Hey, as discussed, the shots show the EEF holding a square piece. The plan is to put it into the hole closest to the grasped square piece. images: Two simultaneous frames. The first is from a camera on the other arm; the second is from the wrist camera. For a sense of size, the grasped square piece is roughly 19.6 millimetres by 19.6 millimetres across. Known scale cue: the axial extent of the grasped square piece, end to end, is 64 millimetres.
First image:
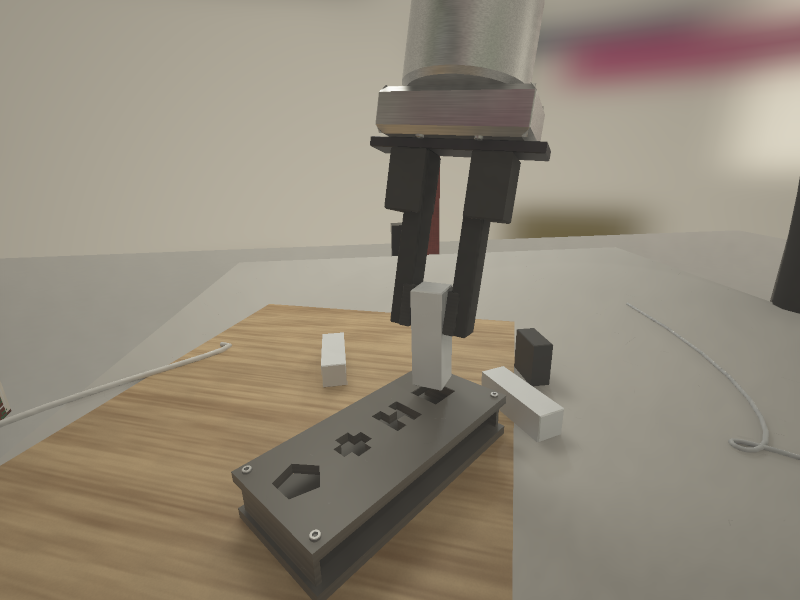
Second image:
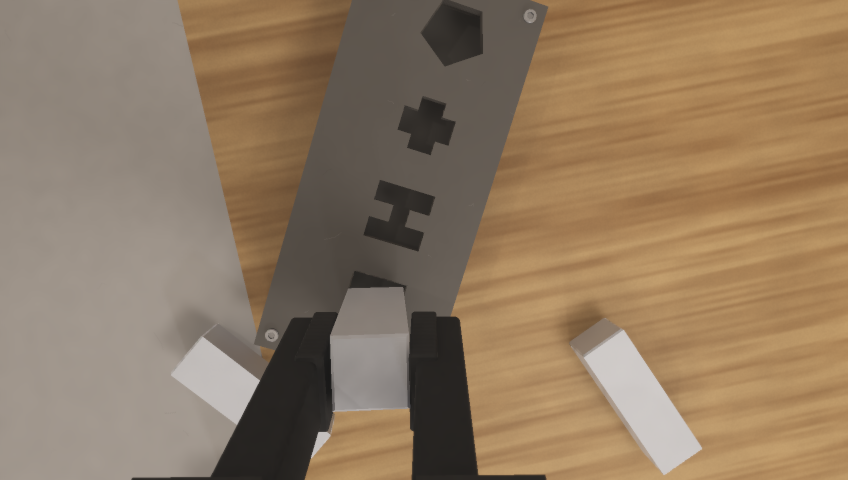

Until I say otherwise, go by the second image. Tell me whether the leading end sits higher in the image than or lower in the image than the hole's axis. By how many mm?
lower, 2 mm
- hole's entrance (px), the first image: (433, 391)

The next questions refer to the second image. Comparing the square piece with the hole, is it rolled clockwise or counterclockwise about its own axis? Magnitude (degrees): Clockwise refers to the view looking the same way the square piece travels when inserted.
counterclockwise, 18°
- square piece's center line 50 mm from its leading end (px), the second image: (372, 356)
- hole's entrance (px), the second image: (372, 303)
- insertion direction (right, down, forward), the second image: [-0.07, -0.11, 0.99]
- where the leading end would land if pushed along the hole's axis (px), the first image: (432, 389)
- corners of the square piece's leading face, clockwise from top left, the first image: (424, 371), (450, 376), (440, 390), (413, 384)

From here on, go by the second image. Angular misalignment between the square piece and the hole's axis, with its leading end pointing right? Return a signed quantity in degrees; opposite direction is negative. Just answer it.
0
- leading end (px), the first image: (432, 380)
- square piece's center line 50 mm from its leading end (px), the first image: (431, 308)
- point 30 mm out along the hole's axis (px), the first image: (433, 349)
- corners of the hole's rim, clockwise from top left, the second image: (354, 270), (406, 285), (390, 336), (339, 321)

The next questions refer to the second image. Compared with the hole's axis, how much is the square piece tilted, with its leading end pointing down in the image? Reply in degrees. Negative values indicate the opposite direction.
0
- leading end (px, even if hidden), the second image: (376, 313)
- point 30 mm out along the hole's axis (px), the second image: (369, 324)
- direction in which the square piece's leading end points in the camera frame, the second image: [-0.07, -0.10, 0.99]
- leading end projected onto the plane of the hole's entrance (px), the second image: (376, 309)

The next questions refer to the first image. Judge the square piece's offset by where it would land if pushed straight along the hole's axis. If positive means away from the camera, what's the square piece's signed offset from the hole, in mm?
+3 mm

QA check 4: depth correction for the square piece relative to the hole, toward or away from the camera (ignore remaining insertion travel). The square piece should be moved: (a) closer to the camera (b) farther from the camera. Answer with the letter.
a
